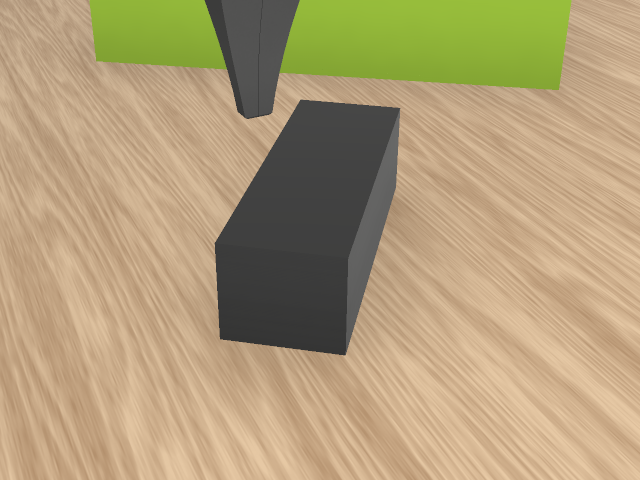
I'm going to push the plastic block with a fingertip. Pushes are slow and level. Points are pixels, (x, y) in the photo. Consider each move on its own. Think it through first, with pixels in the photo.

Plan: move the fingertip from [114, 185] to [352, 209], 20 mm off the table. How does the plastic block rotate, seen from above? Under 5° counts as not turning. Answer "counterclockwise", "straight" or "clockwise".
Center of mass: [320, 210]
Looking along the push, its line passes 6 mm right of the center of mass.
Pushing on the right turns it counterclockwise.
Answer: counterclockwise

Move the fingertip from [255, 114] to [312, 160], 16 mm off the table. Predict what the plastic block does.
Center of mass: [320, 210]
Looking along the push, its line passes 14 mm left of the center of mass.
Pushing on the left turns it clockwise.
Answer: It slides, and turns clockwise by about 10° (seen from above).

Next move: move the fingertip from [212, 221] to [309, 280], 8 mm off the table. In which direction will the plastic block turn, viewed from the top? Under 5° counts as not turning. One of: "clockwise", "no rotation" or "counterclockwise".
Center of mass: [320, 210]
Looking along the push, its line passes 22 mm right of the center of mass.
Pushing on the right turns it counterclockwise.
Answer: counterclockwise

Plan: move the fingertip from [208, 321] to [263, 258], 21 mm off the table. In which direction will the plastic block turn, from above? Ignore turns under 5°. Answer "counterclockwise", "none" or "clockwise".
Center of mass: [320, 210]
The line of the push goes through the center of mass.
That leaves almost no lever to turn it.
Answer: none

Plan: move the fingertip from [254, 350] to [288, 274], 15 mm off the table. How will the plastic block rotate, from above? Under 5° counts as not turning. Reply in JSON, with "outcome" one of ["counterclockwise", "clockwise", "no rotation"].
Center of mass: [320, 210]
Looking along the push, its line passes 1 mm left of the center of mass.
That leaves almost no lever to turn it.
Answer: {"outcome": "no rotation"}

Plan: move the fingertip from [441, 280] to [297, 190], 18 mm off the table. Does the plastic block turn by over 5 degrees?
Center of mass: [320, 210]
Looking along the push, its line passes 1 mm left of the center of mass.
The fingertip meets that side 42° from head-on, so it slides along it, and the force ends up left of the center of mass.
That turns it clockwise.
Answer: Yes.

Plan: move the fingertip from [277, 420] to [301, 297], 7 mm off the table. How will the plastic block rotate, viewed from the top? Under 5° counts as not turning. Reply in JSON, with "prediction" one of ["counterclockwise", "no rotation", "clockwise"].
Center of mass: [320, 210]
Looking along the push, its line passes 2 mm left of the center of mass.
That leaves almost no lever to turn it.
Answer: {"prediction": "no rotation"}

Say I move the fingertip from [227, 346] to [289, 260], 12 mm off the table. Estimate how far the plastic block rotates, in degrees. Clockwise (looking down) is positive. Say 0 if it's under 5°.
Center of mass: [320, 210]
The line of the push goes through the center of mass.
That leaves almost no lever to turn it.
Answer: 0
